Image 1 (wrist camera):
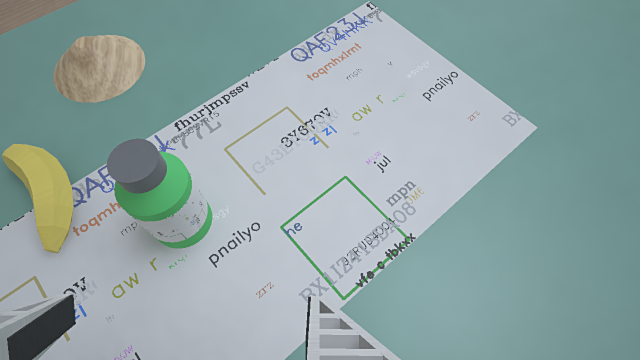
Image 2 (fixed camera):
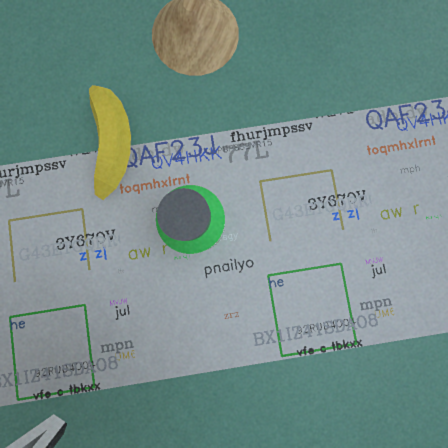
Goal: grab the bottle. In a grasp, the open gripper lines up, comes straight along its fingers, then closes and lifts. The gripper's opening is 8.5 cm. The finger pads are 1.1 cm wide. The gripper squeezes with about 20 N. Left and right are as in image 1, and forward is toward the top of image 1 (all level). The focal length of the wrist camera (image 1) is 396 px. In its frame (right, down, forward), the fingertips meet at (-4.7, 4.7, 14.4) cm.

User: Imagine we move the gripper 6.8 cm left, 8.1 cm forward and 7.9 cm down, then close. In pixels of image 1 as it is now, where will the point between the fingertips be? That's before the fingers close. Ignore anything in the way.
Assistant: (138, 197)

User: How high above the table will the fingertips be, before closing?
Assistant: 5.1 cm

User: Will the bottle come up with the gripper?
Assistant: Yes
